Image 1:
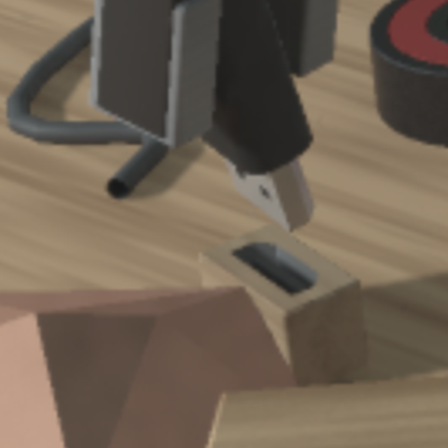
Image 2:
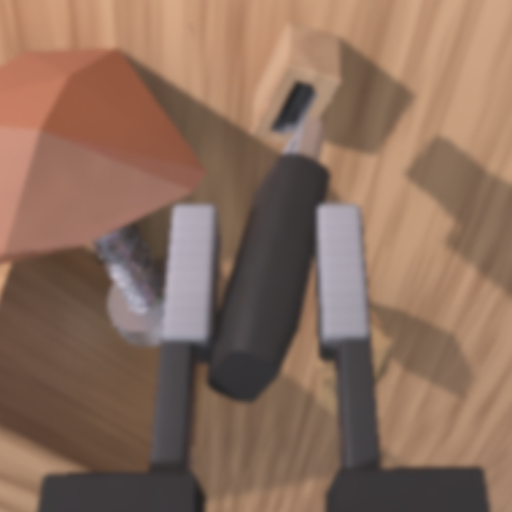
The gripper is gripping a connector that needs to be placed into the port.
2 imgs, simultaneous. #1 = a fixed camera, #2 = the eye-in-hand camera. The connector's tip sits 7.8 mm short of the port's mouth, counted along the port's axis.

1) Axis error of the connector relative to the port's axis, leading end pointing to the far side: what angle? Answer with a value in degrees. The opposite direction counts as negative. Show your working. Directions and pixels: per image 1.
If it were straight, the connector would be seen about 62° from end-on
It's seen about 58° from end-on
Its rear end leans 62 - 58 = 4° to the near side, so its leading end points to the far side
Answer: 4
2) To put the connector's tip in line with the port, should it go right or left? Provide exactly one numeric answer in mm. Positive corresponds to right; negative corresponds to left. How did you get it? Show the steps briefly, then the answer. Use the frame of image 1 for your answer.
Leading end at [279, 202], port at [278, 266]
Gap along the axis ≈ 7.8 mm
Pushed straight in, it lands at [286, 260]
Its miss has a component of 9.1 px right
Scale that way ≈ 8.59 px/mm
Offset = 9.1 / 8.59 = 1.1 mm
Answer: -1.1
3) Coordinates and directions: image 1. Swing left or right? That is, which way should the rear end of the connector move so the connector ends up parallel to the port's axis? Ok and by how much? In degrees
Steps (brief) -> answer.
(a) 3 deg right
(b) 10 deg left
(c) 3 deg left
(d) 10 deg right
Leading end at [279, 202]
20 mm back along its center line: [231, 64]
If it were straight, that would be at [260, 51]
The difference has a component of 30.6 px left
At about 8.82 px/mm, that's 30.6 / 8.82 = 3.5 mm
Its rear end leans asin(3.5 / 20) = 10° that way, so its leading end points right
Answer: d
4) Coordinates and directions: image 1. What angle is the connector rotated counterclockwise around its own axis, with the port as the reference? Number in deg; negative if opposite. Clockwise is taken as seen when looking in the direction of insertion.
-3
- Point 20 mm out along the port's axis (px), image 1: [259, 116]
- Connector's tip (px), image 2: [302, 143]
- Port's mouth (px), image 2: [294, 109]
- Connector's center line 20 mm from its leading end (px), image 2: [277, 239]
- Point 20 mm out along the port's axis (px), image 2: [292, 204]
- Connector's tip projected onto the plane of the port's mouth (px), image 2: [303, 109]
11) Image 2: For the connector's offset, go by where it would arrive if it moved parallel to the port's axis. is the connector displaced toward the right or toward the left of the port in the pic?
toward the right
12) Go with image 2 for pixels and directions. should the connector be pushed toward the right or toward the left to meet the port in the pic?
toward the left
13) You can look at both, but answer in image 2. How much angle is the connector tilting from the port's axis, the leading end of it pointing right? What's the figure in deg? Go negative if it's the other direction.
10
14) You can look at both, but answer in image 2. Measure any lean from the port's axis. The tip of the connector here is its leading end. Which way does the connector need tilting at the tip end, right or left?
Left
